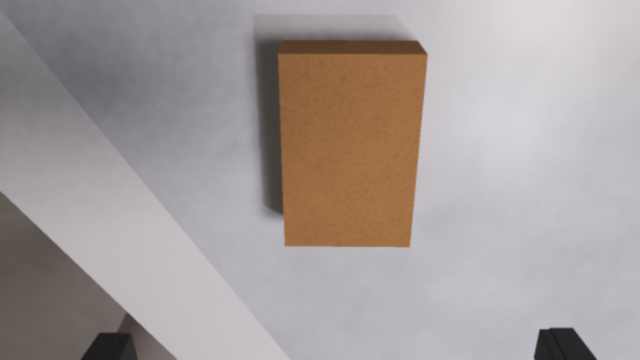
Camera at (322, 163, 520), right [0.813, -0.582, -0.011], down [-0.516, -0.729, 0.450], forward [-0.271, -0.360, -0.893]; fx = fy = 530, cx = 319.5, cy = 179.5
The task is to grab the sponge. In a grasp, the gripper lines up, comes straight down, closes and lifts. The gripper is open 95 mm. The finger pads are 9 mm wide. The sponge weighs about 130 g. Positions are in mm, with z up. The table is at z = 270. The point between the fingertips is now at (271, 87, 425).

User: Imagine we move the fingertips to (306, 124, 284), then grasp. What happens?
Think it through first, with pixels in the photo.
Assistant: Open fingertips: (239, 22) and (459, 16)
Their height above the table: 14 mm
Way in: clear.
Between the pads: nothing. They close 6 mm to the side of it.
Answer: The fingers miss it, and close on air.

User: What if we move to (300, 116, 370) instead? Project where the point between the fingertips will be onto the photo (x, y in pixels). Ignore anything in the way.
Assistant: (357, 108)
